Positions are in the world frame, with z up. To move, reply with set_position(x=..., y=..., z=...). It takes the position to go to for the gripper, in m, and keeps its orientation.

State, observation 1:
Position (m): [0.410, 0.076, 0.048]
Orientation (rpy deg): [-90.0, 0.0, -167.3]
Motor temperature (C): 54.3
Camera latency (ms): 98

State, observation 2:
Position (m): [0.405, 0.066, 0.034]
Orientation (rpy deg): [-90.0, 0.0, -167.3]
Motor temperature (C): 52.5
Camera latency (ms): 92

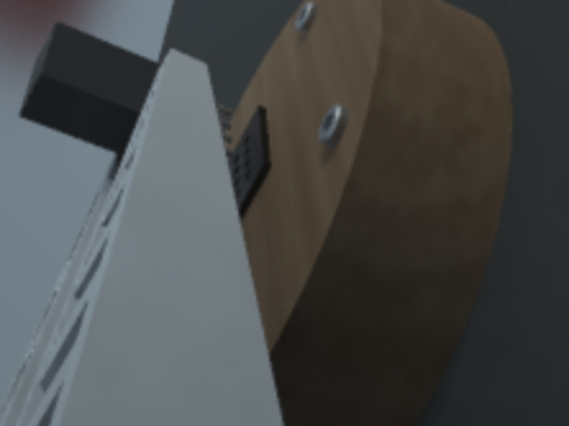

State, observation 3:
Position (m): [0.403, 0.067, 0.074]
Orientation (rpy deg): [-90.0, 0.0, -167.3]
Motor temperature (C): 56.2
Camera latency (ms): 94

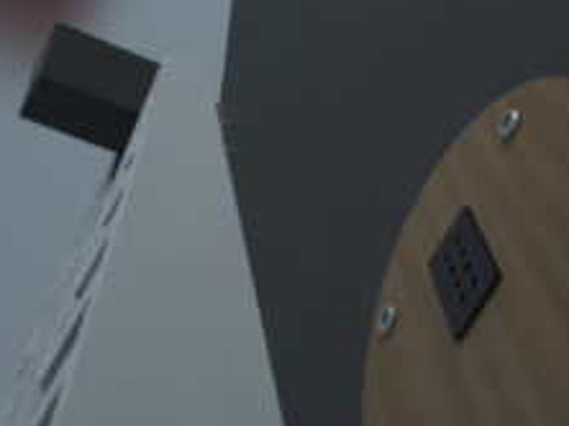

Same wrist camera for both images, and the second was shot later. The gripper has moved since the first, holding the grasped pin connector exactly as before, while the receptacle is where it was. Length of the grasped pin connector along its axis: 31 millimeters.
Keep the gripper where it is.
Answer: set_position(x=0.403, y=0.067, z=0.074)
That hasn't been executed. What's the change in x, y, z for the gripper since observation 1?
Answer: [-0.007, -0.009, 0.026]
